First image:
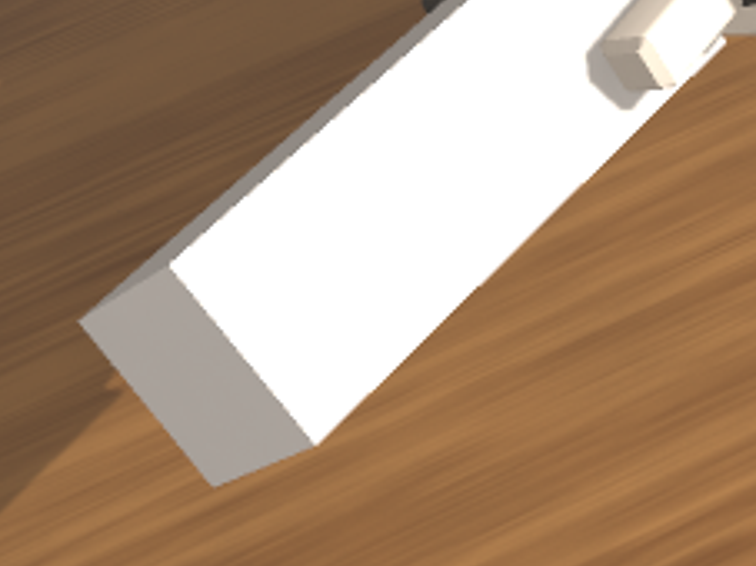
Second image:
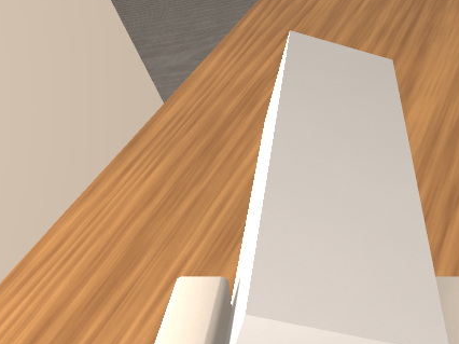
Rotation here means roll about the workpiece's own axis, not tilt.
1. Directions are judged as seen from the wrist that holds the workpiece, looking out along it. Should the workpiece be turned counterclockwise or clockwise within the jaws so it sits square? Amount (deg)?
counterclockwise, 17°

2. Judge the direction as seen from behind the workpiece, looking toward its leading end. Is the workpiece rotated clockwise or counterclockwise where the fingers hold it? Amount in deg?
clockwise, 17°

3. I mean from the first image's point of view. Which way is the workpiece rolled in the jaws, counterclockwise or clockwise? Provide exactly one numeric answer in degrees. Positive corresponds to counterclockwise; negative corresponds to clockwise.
17
